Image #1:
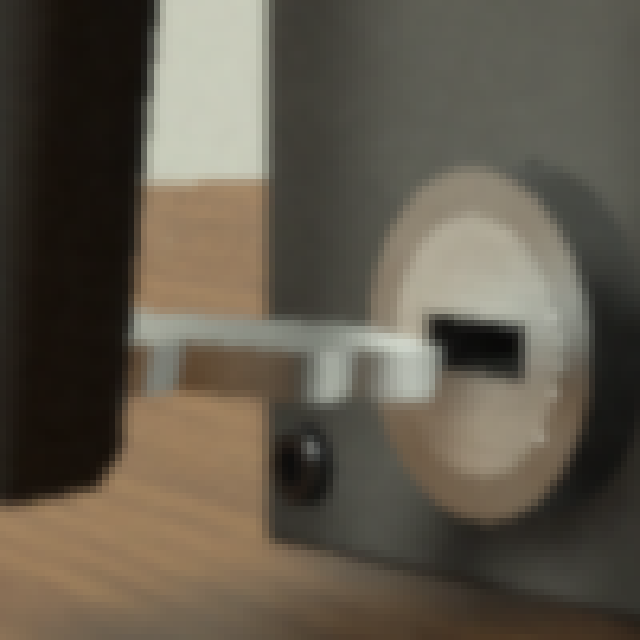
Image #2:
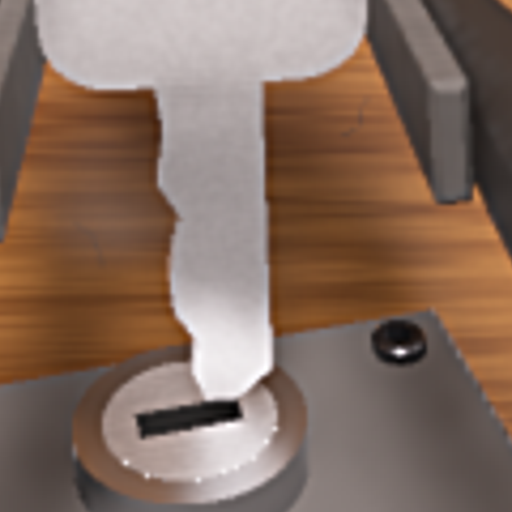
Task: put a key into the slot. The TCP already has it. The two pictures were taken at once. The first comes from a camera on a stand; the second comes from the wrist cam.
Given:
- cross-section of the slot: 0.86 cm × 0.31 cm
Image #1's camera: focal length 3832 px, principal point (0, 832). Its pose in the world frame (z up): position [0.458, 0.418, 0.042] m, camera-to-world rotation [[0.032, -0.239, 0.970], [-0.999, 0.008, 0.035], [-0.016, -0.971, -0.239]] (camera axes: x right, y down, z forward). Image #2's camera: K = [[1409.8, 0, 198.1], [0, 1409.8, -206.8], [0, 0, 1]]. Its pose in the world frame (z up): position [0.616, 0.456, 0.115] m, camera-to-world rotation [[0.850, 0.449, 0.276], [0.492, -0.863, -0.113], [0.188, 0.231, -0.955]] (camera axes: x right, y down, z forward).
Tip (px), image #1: (423, 369)
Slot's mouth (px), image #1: (475, 346)
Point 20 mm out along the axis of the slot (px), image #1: (174, 374)
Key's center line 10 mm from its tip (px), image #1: (278, 361)
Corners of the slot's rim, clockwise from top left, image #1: (427, 311), (525, 324), (524, 381), (426, 366)
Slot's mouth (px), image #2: (189, 417)
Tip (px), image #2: (221, 386)
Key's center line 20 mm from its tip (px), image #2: (210, 185)
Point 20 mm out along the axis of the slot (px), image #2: (173, 197)
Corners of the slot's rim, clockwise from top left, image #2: (134, 414), (236, 396), (244, 420), (140, 439)
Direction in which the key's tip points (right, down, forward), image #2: [0.05, 0.93, 0.36]
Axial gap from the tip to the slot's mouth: 1.2 mm
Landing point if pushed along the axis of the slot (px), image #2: (221, 399)
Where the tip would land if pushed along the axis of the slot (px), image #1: (441, 367)

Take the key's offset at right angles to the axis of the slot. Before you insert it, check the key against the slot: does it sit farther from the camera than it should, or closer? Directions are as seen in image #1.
Farther

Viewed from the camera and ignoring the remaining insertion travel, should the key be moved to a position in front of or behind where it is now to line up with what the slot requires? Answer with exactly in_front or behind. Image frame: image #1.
in_front

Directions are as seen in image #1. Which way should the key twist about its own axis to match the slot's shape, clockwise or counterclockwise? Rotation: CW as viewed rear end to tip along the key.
Counterclockwise

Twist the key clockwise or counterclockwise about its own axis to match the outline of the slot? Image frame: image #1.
Counterclockwise

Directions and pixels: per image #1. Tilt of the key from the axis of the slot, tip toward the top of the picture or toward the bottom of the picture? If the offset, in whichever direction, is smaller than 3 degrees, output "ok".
Down

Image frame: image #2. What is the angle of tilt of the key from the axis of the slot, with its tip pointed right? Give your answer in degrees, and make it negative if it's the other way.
-1

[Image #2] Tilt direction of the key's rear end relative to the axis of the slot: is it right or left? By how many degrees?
1 degree right

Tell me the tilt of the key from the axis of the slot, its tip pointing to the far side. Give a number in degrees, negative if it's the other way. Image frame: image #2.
7

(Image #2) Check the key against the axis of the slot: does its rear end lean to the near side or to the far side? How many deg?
7 degrees to the near side
